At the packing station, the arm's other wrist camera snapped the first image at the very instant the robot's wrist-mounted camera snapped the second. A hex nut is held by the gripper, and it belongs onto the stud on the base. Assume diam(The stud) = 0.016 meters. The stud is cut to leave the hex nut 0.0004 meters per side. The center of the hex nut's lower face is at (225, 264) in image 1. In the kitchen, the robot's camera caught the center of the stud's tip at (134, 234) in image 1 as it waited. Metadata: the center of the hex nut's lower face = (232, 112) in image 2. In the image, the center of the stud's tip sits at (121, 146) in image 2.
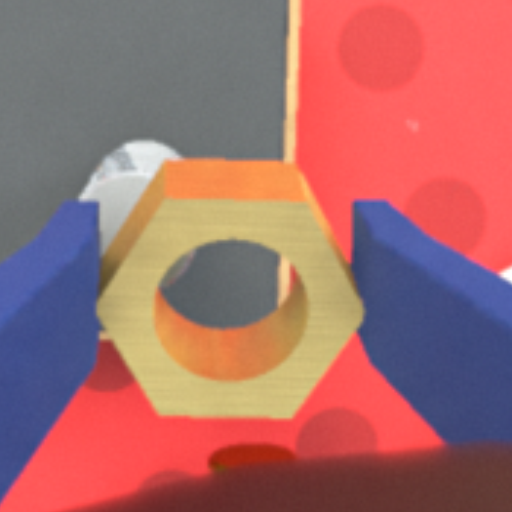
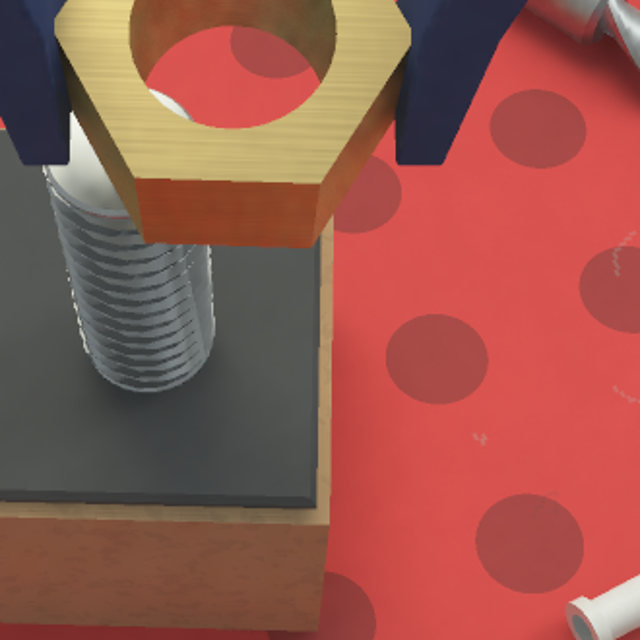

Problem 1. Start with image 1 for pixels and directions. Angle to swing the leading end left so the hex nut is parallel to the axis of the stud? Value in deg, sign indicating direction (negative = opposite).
-1

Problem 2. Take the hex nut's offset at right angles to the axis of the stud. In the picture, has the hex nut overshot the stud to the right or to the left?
It has overshot to the right.

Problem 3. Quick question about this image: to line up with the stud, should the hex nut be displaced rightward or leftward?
It should be displaced leftward.

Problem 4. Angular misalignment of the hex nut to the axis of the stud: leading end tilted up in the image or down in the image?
Up

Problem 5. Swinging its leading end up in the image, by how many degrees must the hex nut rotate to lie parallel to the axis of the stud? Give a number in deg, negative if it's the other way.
-12

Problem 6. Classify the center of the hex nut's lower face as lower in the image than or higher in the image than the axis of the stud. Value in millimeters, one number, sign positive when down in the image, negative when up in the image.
2.2

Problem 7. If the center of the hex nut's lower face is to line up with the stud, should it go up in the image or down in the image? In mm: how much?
2.2 mm up

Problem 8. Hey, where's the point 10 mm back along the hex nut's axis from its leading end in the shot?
(229, 298)

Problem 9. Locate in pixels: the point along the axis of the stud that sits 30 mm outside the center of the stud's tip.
(122, 282)

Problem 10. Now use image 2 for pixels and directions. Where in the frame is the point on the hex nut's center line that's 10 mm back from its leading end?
(232, 54)

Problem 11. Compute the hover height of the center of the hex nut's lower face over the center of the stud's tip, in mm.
7.7

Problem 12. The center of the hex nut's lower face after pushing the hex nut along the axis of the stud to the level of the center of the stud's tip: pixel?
(234, 165)

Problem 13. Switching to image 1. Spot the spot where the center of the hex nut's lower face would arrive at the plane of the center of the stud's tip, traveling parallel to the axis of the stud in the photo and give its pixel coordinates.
(223, 252)
